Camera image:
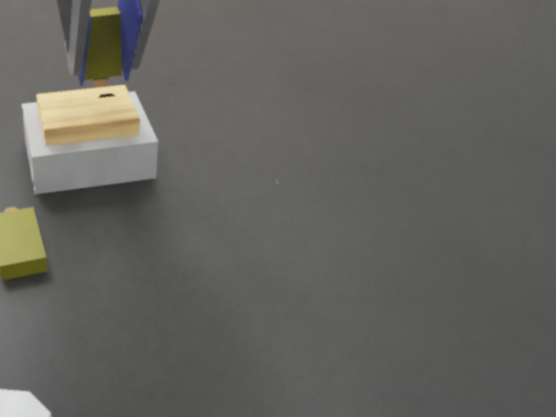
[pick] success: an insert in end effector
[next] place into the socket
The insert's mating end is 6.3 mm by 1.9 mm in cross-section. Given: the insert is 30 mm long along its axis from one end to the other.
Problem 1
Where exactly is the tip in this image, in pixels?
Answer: (100, 85)
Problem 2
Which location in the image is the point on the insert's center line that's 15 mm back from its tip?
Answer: (99, 49)
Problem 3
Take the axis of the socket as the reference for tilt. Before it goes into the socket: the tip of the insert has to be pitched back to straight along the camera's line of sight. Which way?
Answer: Away from the lens
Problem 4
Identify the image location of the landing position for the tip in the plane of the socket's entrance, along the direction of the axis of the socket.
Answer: (100, 103)
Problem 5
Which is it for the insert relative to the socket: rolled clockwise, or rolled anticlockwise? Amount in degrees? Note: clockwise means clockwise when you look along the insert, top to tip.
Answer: Hard to tell from this view: probably between 18° clockwise and 11° anticlockwise. I'd look again from closer, or from another side.
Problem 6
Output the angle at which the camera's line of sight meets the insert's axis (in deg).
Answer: 61°
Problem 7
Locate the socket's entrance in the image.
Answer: (106, 95)
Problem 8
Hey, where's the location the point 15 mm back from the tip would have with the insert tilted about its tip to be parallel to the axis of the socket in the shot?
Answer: (100, 50)
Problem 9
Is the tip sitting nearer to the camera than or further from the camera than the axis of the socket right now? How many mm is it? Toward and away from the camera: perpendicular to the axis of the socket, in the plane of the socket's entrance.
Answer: Nearer, 5.6 mm
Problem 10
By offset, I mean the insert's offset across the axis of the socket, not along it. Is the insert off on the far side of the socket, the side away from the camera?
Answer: No
